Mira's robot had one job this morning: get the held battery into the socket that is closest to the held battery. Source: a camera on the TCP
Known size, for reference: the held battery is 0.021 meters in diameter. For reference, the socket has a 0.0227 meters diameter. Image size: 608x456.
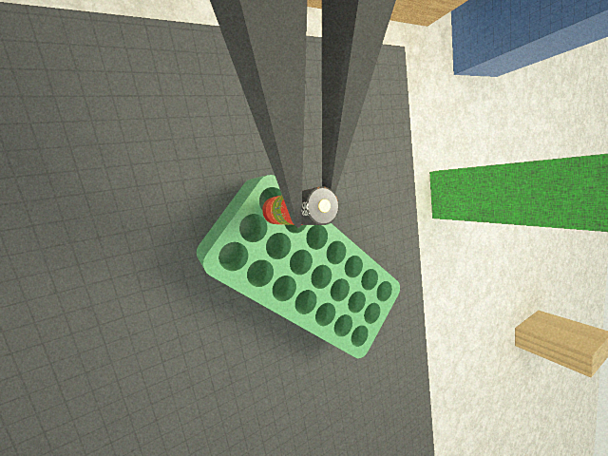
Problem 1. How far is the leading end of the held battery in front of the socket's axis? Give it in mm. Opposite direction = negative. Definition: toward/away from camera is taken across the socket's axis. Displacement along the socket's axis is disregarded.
1.1

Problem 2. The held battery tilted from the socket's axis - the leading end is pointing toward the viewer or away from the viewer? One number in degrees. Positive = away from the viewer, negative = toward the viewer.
0
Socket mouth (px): (272, 201)
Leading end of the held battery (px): (275, 210)
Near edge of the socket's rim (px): (259, 200)
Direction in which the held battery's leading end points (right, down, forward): [-0.47, -0.02, 0.88]
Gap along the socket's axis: 9.5 mm
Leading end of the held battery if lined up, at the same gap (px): (277, 201)
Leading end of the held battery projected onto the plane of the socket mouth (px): (270, 210)
